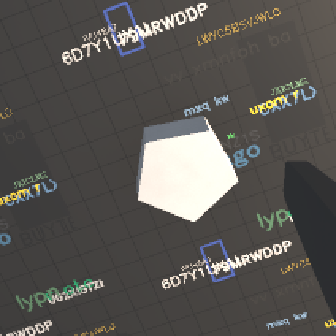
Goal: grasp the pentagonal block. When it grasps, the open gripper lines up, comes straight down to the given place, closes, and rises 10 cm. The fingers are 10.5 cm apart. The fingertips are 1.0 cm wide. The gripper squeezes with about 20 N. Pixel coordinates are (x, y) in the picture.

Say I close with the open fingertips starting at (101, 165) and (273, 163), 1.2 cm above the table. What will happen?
It's held firmly, and lifts cleanly.
